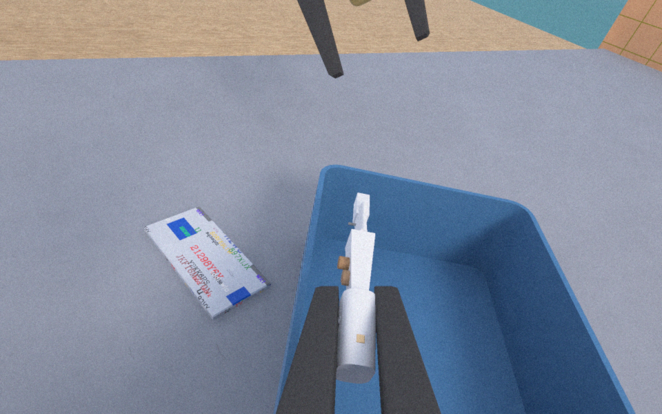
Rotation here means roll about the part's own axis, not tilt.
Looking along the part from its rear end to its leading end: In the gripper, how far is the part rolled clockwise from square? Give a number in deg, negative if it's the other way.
14

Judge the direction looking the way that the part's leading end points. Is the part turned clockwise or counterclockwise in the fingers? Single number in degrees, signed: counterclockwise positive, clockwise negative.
-14

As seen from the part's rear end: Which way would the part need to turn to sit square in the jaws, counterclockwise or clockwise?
counterclockwise
